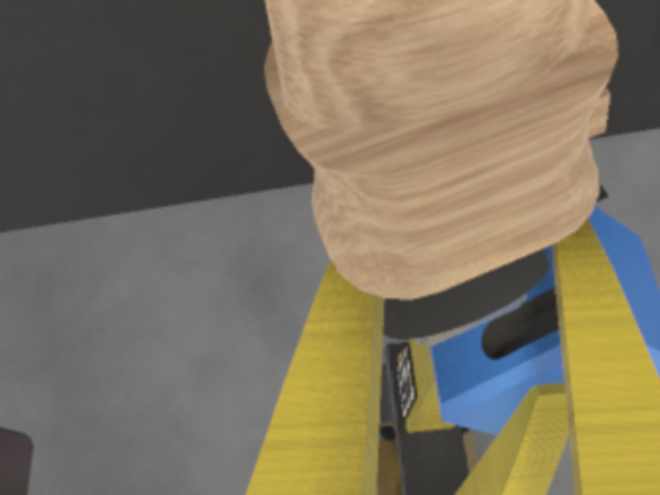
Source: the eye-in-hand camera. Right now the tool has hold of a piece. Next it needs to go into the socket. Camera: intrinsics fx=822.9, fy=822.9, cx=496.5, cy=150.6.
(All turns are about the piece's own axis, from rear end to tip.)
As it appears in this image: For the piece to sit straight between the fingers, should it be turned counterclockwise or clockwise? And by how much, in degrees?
23 degrees clockwise
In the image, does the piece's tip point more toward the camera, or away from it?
Away
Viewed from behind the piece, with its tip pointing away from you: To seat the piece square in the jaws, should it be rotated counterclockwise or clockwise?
Clockwise
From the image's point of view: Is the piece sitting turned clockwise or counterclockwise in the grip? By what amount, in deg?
23 degrees counterclockwise
